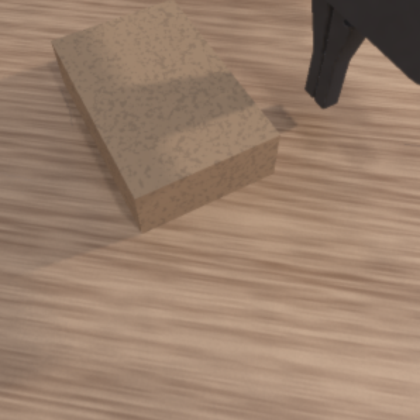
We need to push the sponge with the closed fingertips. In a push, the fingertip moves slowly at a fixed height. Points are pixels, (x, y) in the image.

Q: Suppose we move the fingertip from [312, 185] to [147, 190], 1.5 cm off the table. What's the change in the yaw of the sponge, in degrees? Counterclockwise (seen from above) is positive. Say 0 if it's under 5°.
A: -18
